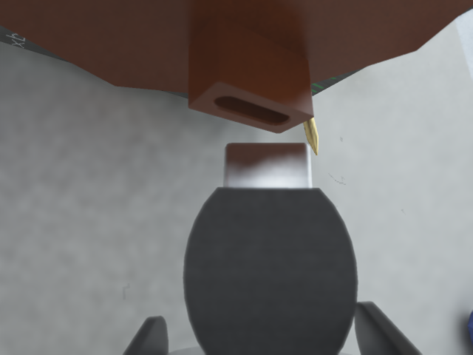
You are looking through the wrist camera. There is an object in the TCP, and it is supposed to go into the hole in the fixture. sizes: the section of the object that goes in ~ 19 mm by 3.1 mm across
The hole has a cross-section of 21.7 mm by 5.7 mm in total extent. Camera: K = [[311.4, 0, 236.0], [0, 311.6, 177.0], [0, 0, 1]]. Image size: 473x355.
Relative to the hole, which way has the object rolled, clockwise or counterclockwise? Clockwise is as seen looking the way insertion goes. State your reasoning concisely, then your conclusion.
Across its tip, its midline runs from (227, 145) to (306, 145)
Matched to the hole, that would run from (234, 134) to (294, 154)
So it's rolled about 39° counterclockwise
=> counterclockwise
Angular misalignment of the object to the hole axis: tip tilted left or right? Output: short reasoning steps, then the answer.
Tip at (266, 145)
30 mm back along its center line: (267, 287)
If it were straight, that would be at (275, 287)
The difference has a component of 7.5 px left
At about 5.09 px/mm, that's 7.5 / 5.09 = 1.5 mm
Its back end leans asin(1.5 / 30) = 3° that way, so its tip points right
=> right
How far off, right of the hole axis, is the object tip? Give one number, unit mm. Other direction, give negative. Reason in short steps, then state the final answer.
Tip at (266, 145), hole at (253, 112)
Gap along the axis ≈ 9.8 mm
Pushed straight in, it lands at (264, 105)
Its miss has a component of 10.9 px right
Scale that way ≈ 4.24 px/mm
Offset = 10.9 / 4.24 = 2.6 mm
=> 2.6
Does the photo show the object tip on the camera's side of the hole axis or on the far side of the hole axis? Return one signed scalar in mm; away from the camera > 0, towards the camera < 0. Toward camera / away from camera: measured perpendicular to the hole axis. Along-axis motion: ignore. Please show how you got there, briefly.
Tip at (266, 145), hole at (253, 112)
Gap along the axis ≈ 9.8 mm
Pushed straight in, it lands at (264, 105)
Its miss has a component of 6.1 px towards the camera
Scale that way ≈ 1.96 px/mm
Offset = 6.1 / 1.96 = 3.1 mm
=> -3.1
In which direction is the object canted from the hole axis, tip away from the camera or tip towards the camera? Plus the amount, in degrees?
2° away
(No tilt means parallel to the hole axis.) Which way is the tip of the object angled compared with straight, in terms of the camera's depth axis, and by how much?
Away from the camera, 2°
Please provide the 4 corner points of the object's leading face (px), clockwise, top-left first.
(226, 142), (307, 142), (305, 147), (228, 147)
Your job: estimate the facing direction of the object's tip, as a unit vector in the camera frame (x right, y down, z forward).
[0.02, -0.96, 0.29]
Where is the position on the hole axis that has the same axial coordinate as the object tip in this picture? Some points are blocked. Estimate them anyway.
(255, 150)
